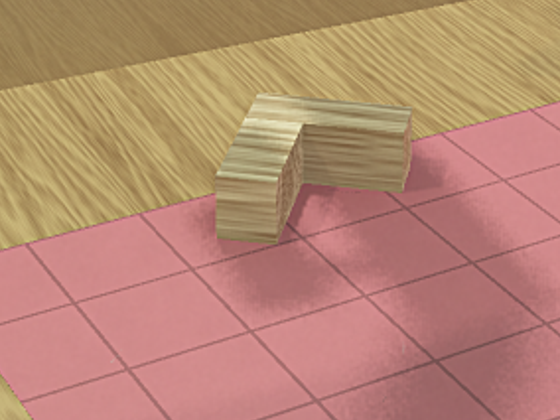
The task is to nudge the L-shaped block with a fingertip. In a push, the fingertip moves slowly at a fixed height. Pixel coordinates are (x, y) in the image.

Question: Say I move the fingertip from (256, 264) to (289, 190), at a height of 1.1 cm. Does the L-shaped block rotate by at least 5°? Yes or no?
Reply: No

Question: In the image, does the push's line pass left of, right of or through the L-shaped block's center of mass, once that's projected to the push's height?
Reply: Through it

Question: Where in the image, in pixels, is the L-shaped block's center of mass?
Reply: (300, 158)

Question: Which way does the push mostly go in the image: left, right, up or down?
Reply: up
